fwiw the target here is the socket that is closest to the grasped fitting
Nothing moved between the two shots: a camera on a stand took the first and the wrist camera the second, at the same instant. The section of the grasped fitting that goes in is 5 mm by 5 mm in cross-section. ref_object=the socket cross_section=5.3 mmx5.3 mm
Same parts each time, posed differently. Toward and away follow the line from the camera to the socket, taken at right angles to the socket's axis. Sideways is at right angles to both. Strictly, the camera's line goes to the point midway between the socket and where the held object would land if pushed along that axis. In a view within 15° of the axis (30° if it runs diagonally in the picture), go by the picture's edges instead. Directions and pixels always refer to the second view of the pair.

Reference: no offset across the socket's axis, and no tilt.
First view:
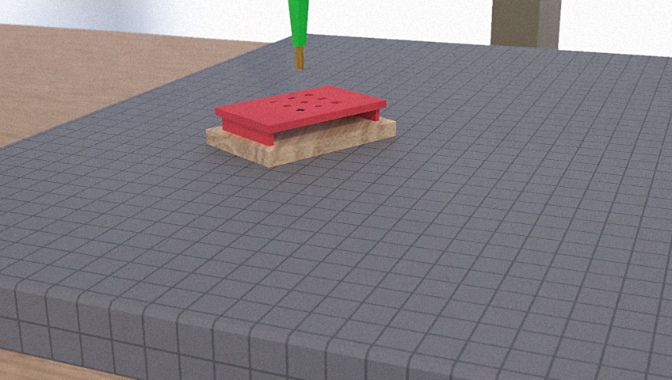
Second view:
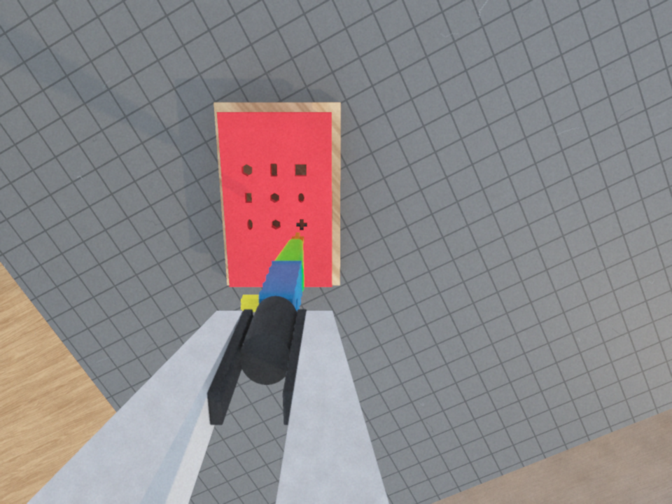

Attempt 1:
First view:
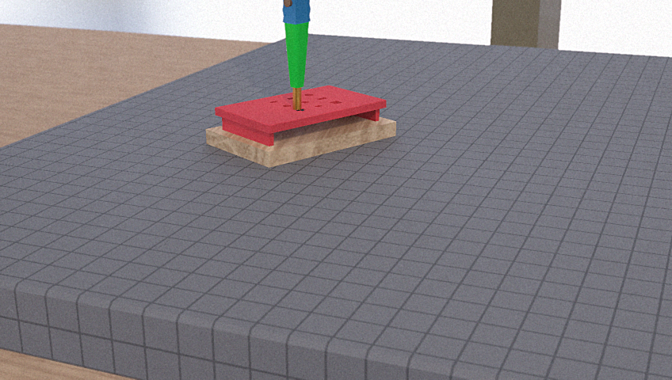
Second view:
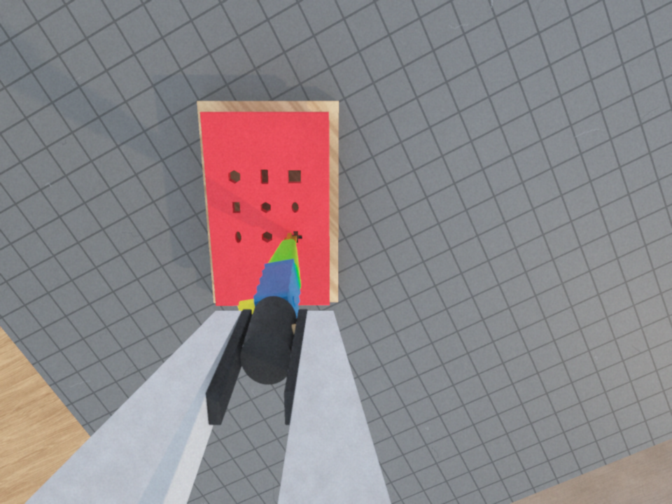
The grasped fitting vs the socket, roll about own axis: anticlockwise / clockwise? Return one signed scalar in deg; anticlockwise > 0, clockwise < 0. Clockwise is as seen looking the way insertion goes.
10
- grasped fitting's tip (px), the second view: [290, 238]

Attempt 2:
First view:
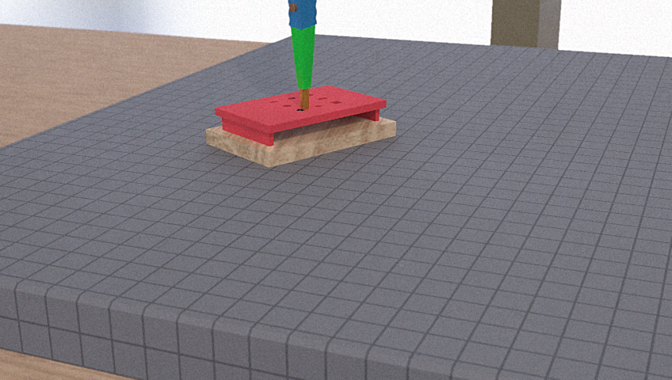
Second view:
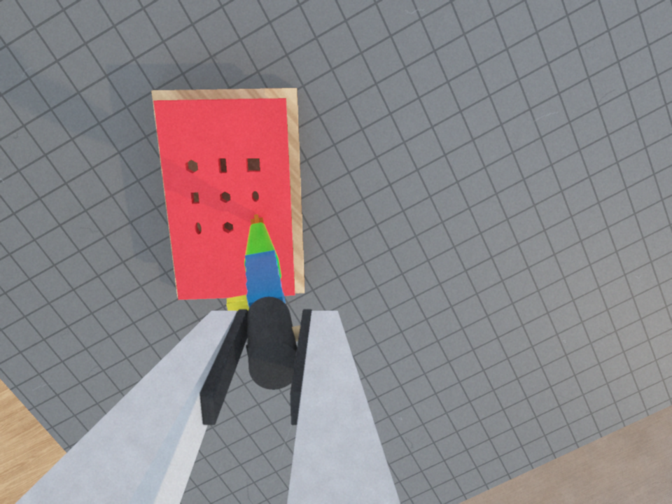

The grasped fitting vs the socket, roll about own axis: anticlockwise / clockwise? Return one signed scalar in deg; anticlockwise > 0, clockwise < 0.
6
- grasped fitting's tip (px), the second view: [257, 219]
